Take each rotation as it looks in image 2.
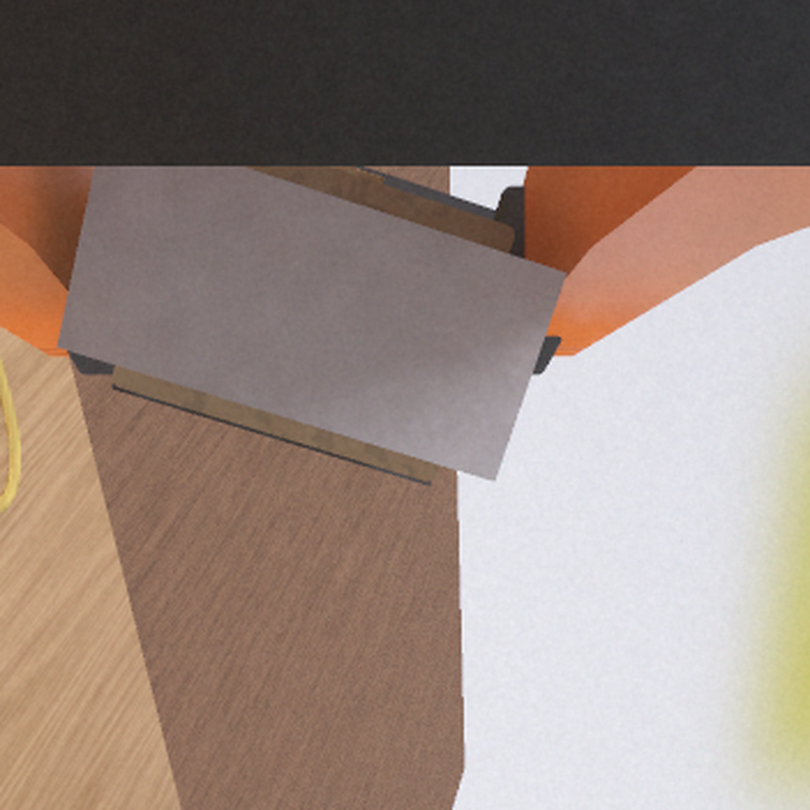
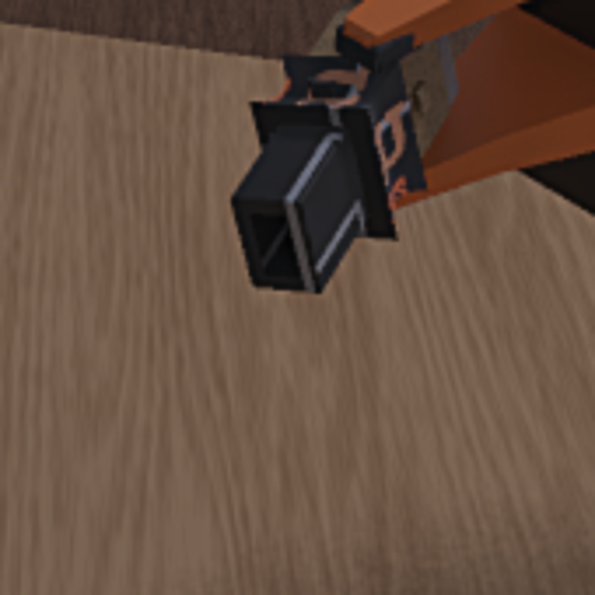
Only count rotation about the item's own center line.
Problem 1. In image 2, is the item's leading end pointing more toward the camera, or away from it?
Toward
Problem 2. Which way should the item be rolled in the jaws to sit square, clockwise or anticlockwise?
Clockwise
